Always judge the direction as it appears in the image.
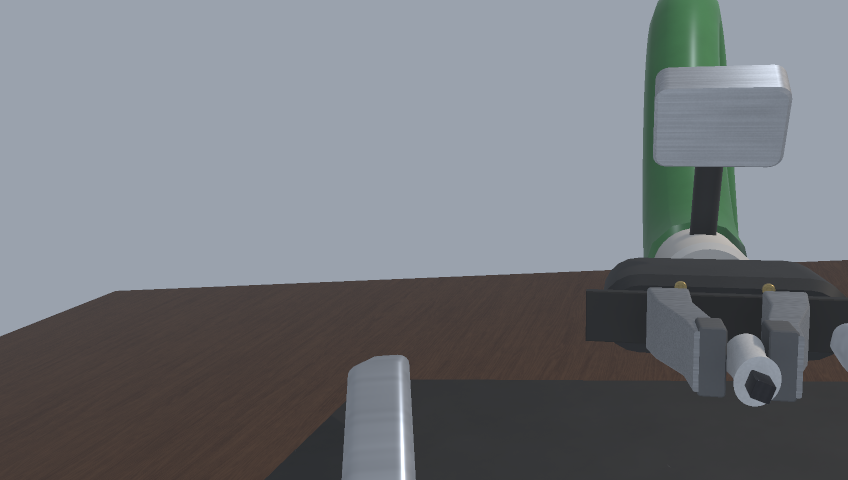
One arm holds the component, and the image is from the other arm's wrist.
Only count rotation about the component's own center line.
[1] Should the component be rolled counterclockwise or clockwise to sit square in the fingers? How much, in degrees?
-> 19 degrees counterclockwise

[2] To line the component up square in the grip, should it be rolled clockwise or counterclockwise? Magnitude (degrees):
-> 19 degrees counterclockwise
